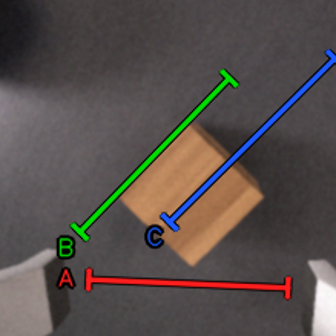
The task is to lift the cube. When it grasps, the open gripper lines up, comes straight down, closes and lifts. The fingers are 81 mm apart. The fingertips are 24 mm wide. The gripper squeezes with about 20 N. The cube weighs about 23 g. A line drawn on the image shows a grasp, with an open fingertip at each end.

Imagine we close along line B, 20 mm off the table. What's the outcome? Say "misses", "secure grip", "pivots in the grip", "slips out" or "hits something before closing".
secure grip
